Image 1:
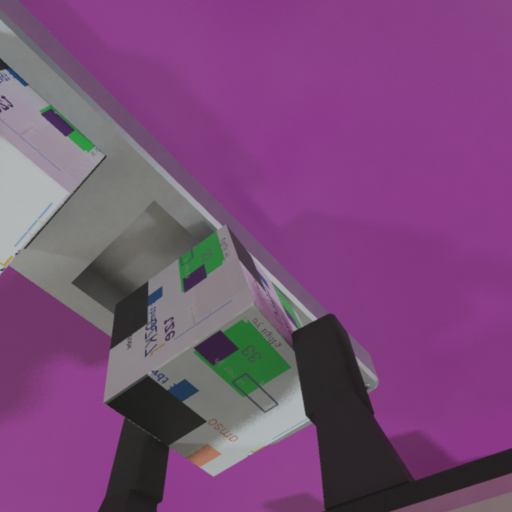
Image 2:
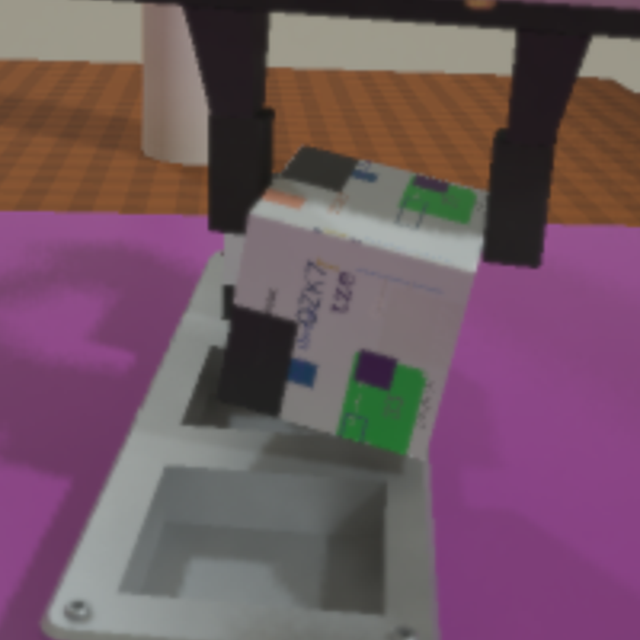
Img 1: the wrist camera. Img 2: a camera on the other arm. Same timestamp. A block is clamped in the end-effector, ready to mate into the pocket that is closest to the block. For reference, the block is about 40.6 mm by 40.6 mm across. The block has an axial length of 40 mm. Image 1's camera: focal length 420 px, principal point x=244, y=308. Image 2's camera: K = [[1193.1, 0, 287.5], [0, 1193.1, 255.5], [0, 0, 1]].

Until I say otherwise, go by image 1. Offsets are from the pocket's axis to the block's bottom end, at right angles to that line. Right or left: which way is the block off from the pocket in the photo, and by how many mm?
Right, 16.8 mm
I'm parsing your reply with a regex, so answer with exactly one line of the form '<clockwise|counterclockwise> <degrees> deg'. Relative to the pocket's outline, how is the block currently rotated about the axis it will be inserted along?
clockwise 8 deg
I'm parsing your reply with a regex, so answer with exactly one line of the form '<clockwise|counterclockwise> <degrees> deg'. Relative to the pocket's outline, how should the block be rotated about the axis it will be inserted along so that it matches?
counterclockwise 8 deg
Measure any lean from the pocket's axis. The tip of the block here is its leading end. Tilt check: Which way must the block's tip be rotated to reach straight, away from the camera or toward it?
The tip must be rotated 4° toward the camera.
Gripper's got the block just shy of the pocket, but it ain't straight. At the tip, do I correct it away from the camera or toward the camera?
Toward
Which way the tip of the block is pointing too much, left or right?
It points too much to the left.
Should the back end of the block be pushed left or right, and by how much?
Left, 10°
